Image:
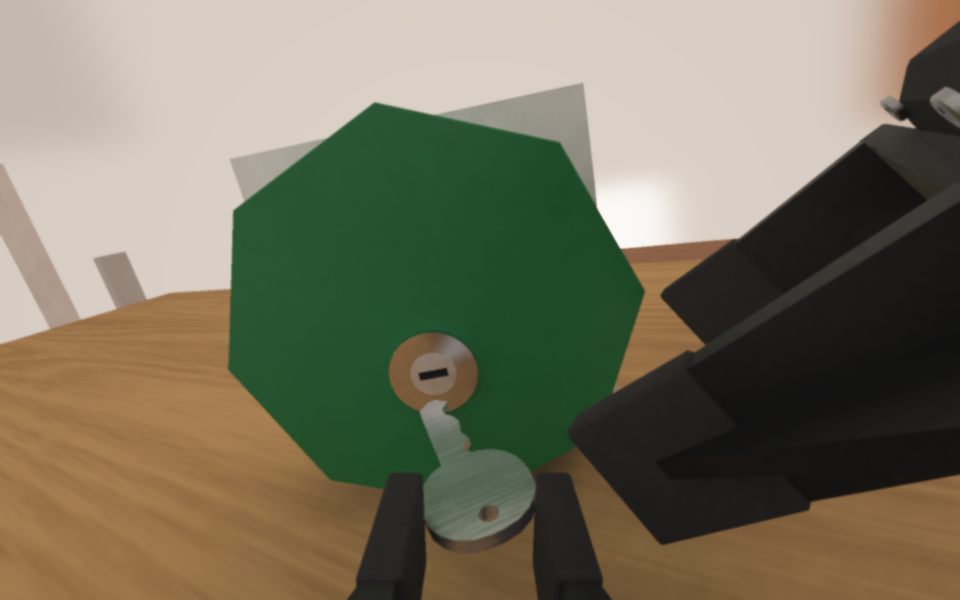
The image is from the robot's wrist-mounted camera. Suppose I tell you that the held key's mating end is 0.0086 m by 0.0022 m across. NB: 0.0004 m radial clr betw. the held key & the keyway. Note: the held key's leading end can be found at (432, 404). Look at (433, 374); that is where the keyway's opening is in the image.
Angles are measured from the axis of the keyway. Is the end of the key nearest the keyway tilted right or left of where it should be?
left
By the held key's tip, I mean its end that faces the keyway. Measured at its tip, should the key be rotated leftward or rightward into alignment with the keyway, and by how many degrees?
Rightward, 19°
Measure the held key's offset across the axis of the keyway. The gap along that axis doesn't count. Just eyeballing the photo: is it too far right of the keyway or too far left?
It's too far right.
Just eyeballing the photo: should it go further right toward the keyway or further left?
It should go further left.
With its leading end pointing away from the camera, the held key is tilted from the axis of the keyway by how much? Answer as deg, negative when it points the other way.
6
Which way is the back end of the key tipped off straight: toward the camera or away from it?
The back end is tipped toward the camera.
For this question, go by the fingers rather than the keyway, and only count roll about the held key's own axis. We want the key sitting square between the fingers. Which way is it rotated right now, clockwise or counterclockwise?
Right now it's rotated counterclockwise, by 12°.
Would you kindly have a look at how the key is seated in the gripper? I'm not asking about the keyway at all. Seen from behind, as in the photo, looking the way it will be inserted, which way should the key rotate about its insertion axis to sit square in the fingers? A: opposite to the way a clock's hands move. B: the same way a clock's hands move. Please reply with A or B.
B
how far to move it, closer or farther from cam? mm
closer, 3.6 mm
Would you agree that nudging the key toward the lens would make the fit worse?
No
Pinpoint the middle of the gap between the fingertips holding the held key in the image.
(479, 519)
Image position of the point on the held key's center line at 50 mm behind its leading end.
(496, 532)
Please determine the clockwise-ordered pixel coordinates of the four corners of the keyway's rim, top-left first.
(418, 372), (446, 367), (448, 375), (420, 381)
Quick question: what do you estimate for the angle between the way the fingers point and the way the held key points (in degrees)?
20°
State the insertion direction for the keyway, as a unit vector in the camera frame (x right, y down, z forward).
[-0.01, -0.29, 0.96]
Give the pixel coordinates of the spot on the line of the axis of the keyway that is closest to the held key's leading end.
(429, 392)
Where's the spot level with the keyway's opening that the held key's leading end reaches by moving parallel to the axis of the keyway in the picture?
(436, 385)
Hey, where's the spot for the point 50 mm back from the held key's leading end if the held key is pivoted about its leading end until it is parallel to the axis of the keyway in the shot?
(404, 551)
